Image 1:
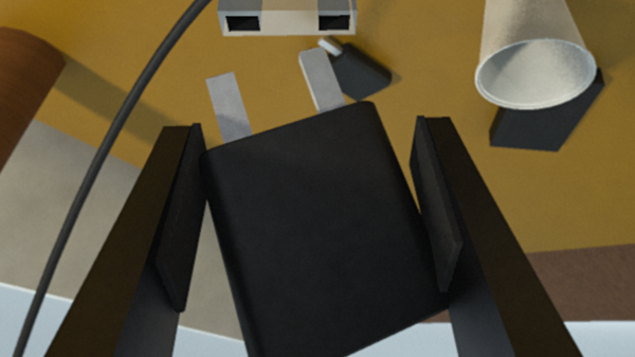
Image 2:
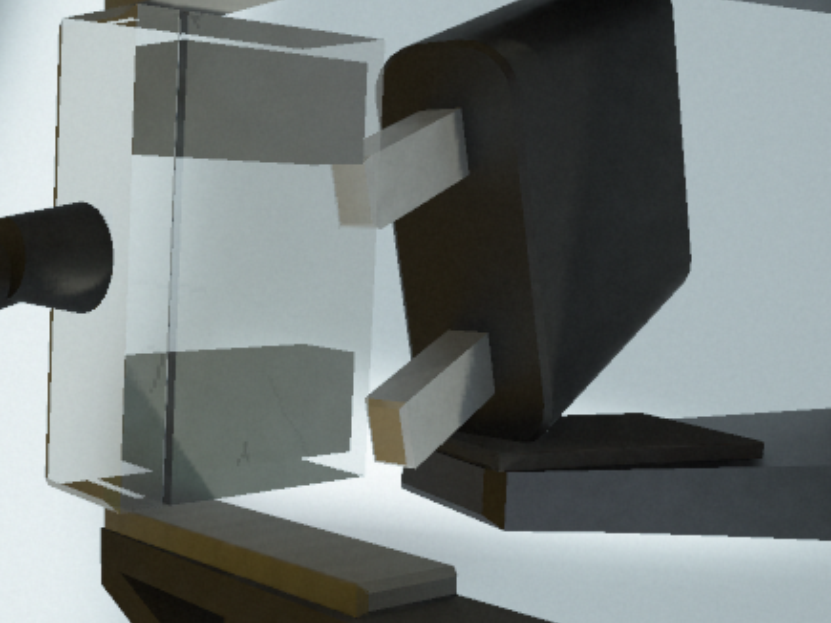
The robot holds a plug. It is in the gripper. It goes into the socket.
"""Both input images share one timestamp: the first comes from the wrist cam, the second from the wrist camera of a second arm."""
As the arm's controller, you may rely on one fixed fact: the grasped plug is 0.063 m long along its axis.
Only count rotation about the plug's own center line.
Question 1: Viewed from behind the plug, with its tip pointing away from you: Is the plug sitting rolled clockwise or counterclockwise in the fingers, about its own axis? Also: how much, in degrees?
2.0° clockwise

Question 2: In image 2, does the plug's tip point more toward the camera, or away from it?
toward

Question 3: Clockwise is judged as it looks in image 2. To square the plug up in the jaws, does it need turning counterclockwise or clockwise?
clockwise

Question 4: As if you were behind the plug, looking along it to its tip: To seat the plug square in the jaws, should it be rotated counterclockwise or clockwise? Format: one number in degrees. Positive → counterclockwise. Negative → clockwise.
2.0
